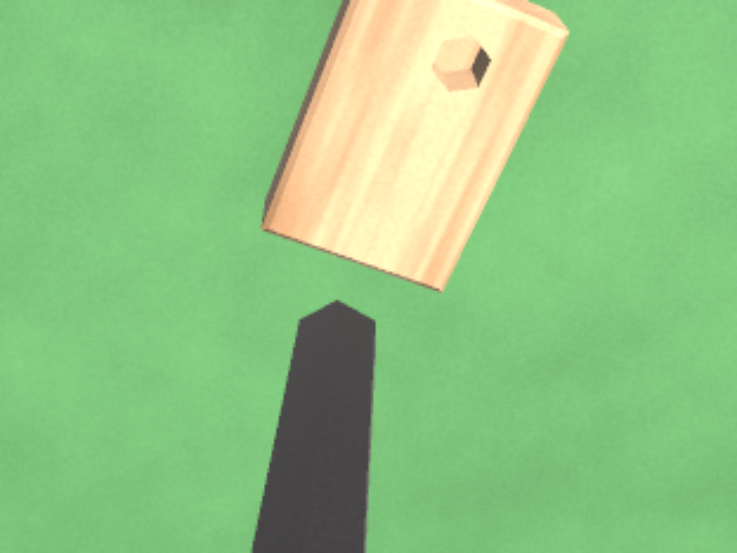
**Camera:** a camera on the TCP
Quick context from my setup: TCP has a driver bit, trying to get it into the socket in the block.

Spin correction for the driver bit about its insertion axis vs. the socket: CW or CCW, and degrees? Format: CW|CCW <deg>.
CW 22
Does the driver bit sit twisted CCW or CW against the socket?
It sits twisted 22° CCW.
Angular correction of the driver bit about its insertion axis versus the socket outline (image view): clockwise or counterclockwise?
clockwise
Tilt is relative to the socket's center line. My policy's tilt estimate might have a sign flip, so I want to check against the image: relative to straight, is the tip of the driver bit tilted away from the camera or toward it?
The tip is tilted away from the camera.
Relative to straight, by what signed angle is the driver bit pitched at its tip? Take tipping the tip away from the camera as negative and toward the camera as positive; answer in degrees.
-5°
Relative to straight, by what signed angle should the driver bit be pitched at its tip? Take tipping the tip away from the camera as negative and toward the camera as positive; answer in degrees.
+5°
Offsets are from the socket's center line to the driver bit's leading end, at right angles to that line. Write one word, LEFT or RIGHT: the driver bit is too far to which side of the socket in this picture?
LEFT
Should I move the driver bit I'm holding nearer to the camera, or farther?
I should move it nearer.
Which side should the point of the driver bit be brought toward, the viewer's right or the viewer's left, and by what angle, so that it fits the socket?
The viewer's left, 2°
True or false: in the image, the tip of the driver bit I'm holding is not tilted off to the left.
True
